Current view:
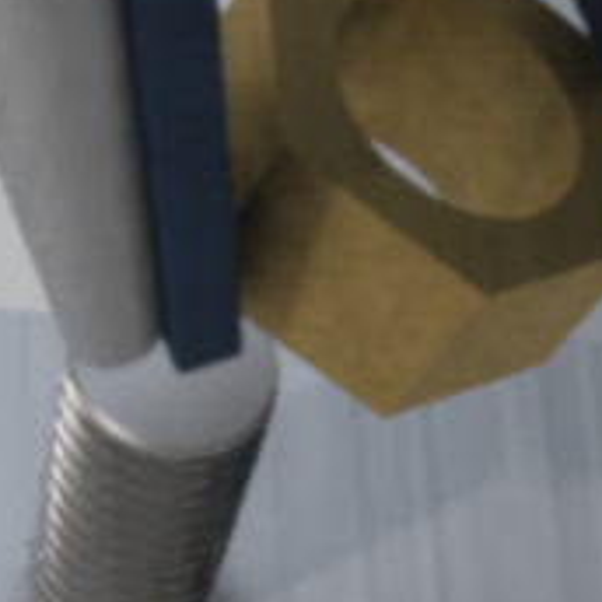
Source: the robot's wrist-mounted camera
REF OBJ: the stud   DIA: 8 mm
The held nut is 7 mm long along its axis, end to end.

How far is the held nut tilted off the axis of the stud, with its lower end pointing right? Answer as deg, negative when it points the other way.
-14
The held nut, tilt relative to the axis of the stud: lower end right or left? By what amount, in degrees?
Left, 14°
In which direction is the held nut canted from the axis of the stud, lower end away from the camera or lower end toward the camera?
Toward
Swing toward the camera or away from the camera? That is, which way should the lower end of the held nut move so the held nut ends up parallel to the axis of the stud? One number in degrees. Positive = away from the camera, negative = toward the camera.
+8
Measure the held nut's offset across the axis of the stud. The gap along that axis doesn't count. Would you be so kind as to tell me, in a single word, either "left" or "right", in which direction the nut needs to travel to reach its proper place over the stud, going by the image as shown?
left
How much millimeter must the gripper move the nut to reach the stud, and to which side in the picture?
4.7 mm to the left
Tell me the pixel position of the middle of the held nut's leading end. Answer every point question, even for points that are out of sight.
[356, 235]
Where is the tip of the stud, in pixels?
[174, 358]
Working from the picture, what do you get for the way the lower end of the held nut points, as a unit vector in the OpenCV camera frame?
[-0.45, 0.39, 0.80]
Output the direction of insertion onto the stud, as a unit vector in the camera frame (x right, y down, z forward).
[-0.19, 0.35, 0.92]
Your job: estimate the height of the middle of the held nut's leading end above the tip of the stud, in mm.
10.0 mm
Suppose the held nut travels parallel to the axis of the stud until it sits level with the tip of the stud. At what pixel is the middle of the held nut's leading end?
[299, 403]
